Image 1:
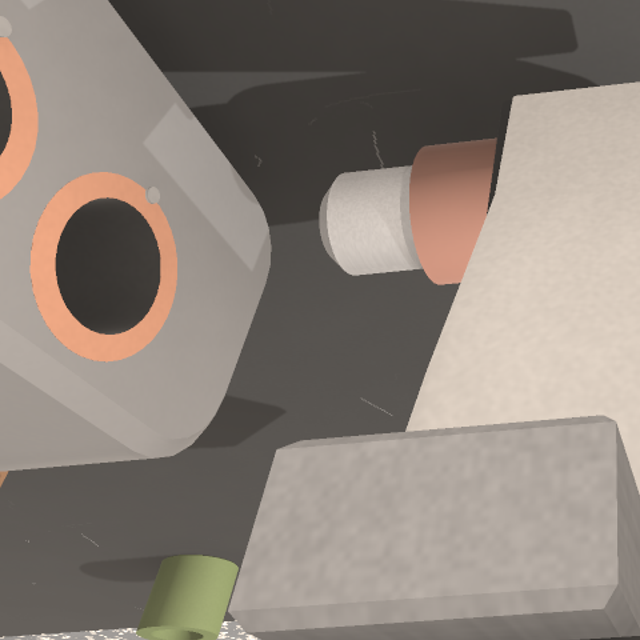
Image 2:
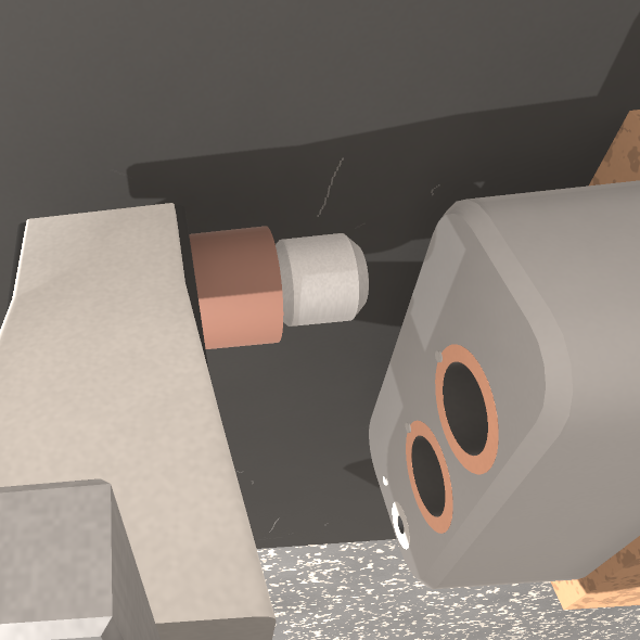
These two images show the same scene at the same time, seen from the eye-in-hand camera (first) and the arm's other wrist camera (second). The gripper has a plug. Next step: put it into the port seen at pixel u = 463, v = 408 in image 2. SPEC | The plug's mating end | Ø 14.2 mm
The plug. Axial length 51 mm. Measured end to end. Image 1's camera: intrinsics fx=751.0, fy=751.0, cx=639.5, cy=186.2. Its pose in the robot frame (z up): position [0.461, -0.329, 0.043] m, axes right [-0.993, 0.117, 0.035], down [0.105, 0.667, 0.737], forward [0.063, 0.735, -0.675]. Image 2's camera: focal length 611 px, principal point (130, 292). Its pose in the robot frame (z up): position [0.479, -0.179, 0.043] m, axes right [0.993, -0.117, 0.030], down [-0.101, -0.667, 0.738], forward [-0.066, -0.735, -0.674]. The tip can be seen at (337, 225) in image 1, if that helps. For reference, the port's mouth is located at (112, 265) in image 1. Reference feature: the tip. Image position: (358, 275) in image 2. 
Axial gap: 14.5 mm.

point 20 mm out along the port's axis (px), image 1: (289, 247)
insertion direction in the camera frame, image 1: [-0.99, 0.10, 0.06]
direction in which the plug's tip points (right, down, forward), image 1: [-0.99, 0.10, 0.06]
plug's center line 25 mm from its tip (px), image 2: (203, 291)
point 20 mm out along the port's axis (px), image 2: (337, 418)
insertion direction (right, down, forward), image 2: [0.99, -0.10, -0.07]
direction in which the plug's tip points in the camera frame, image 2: [0.99, -0.10, -0.07]
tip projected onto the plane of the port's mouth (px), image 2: (450, 266)
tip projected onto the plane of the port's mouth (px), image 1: (236, 235)

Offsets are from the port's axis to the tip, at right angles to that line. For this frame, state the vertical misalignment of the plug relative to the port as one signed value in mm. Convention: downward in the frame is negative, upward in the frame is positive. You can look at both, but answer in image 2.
+22.7 mm

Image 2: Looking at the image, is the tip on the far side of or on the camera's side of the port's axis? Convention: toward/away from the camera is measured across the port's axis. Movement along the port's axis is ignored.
camera's side

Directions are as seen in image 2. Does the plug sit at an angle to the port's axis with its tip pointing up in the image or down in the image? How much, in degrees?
0°

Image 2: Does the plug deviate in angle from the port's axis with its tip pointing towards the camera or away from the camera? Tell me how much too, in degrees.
0°
